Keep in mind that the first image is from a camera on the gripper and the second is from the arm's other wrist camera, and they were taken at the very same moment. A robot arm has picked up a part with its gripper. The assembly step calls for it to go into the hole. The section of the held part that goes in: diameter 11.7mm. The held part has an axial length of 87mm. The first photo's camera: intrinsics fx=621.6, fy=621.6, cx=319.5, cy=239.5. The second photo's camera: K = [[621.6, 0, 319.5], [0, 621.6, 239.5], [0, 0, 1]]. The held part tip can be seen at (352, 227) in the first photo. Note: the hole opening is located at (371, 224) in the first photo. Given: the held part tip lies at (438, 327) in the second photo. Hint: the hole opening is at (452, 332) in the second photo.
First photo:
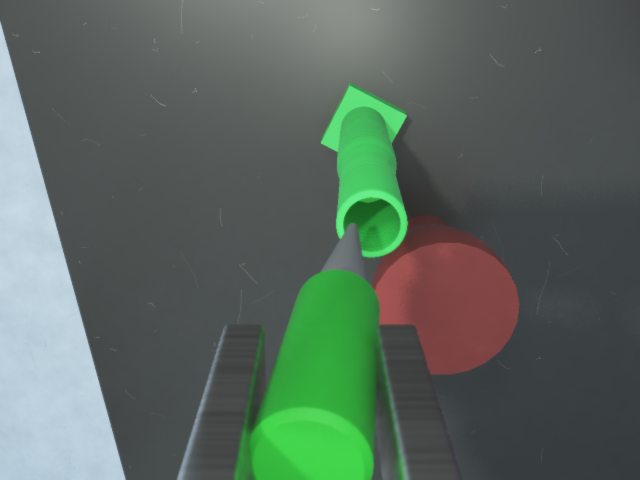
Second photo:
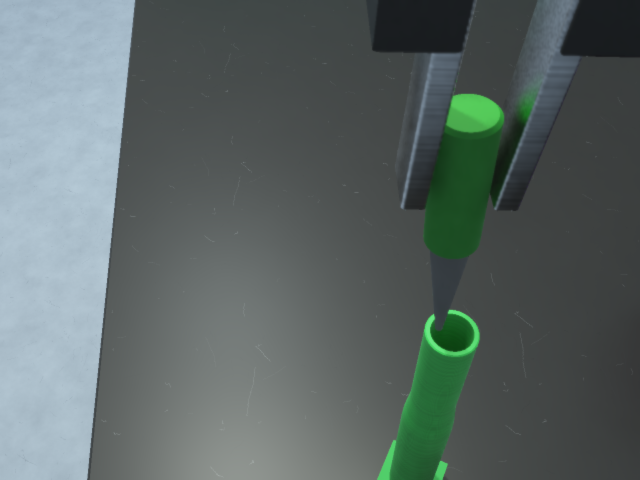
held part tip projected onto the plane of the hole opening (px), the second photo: (437, 332)
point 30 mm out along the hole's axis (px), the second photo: (467, 277)
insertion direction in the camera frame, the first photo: [0.05, -0.34, 0.94]
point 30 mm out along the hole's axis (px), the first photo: (375, 271)
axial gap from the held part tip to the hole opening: 3 mm
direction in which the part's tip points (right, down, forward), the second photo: [0.07, 0.64, 0.77]

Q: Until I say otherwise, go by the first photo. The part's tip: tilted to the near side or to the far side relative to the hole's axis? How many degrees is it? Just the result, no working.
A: 0°

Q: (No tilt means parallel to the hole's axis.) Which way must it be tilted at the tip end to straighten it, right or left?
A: left

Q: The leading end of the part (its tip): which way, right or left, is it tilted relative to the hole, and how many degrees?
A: Right, 3°

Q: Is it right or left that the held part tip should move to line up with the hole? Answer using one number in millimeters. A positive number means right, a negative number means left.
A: +5
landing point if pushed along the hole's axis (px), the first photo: (352, 223)
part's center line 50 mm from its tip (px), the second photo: (453, 225)

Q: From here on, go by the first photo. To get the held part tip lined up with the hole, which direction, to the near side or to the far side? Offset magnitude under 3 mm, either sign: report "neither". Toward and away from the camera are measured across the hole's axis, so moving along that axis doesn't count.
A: neither
